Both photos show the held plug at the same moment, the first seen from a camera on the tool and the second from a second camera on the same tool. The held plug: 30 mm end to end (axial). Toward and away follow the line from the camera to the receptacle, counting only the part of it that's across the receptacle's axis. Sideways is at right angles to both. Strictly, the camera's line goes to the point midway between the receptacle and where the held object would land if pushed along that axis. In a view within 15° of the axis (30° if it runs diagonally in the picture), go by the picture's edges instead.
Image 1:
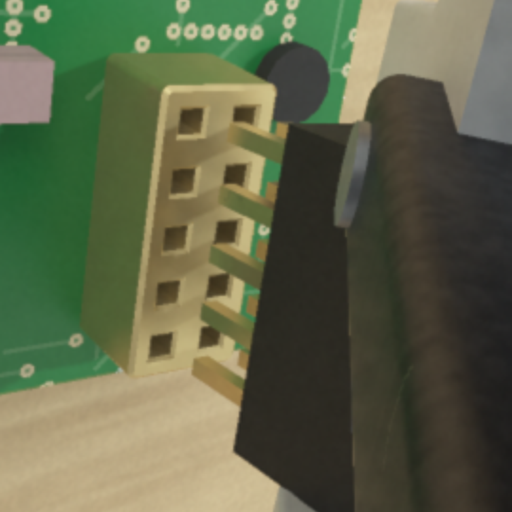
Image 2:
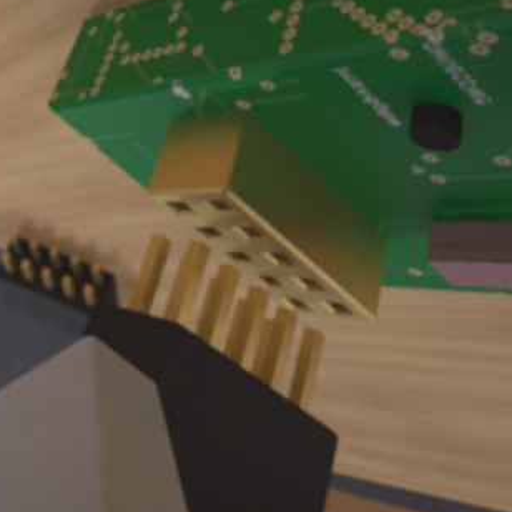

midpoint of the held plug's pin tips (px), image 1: [240, 250]
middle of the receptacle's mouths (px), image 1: [203, 236]
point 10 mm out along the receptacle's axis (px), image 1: [270, 286]
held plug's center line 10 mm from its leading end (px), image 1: [322, 292]
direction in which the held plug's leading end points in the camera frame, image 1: [-0.66, -0.35, 0.66]
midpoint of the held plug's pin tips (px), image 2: [239, 285]
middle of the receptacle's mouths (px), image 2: [260, 258]
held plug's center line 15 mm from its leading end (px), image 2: [199, 431]
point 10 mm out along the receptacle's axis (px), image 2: [239, 350]
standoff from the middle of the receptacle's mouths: 3.1 mm
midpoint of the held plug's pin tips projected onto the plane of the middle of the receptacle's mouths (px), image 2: [246, 258]
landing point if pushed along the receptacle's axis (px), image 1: [220, 235]

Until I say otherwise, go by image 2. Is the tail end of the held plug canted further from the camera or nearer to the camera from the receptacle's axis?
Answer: further

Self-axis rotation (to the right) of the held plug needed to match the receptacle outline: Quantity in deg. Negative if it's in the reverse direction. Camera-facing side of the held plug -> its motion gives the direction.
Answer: -3.0

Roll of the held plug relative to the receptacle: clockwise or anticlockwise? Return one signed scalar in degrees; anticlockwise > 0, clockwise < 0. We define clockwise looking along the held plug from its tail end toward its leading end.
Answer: -3.0

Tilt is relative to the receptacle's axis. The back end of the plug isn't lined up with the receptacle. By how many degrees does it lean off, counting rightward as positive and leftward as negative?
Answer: -1.8°

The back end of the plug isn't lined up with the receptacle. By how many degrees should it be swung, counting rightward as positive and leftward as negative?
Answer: +1.8°

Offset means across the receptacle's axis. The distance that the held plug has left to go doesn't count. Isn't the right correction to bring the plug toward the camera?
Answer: Yes
